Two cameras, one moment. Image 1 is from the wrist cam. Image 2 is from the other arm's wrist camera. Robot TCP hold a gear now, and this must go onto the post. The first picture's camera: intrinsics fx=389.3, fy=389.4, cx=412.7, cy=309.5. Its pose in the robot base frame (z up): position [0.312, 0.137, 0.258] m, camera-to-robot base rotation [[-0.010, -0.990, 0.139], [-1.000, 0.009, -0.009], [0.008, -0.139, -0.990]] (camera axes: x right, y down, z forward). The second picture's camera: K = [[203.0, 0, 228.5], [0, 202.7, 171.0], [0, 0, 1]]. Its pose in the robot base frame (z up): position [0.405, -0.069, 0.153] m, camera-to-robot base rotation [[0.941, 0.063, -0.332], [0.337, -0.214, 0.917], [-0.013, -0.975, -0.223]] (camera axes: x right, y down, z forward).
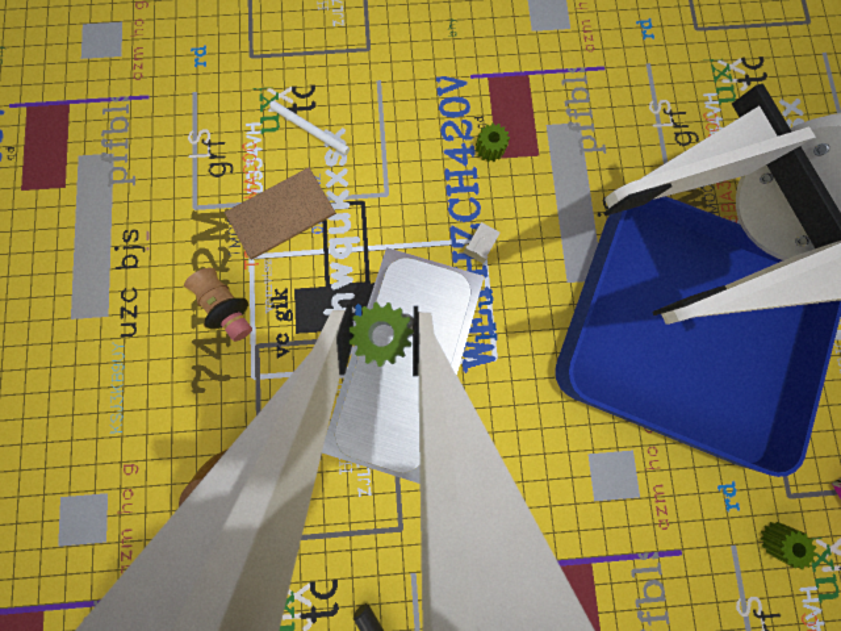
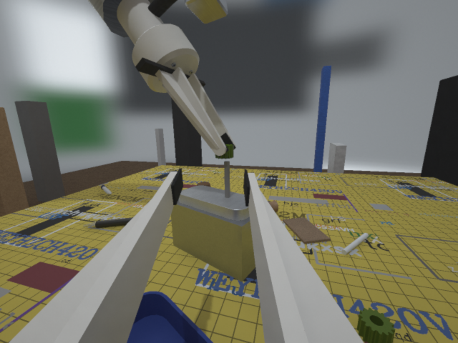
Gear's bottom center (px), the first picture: x=383, y=336
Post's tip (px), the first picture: x=405, y=321
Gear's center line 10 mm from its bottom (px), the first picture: x=381, y=334
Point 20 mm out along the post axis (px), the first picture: x=404, y=314
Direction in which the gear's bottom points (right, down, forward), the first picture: [-0.01, 0.12, 0.99]
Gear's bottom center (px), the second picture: x=224, y=157
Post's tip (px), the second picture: x=226, y=161
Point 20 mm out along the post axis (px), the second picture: x=226, y=143
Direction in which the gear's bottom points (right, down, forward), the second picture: [0.03, 0.97, 0.22]
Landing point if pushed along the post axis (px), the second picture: x=224, y=160
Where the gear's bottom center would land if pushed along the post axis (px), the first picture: x=384, y=336
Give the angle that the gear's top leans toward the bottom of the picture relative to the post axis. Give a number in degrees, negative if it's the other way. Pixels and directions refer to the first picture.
+1.0
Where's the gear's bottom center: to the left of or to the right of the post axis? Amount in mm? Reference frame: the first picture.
7.9 mm left
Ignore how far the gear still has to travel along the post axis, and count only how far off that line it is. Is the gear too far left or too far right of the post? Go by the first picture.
left
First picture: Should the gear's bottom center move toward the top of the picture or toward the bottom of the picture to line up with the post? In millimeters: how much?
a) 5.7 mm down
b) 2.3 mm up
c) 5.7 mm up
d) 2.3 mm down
c
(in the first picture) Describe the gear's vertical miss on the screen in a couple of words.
Too far down
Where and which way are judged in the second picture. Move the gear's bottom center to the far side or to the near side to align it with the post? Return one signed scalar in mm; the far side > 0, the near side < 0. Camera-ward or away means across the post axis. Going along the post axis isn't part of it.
-9.4
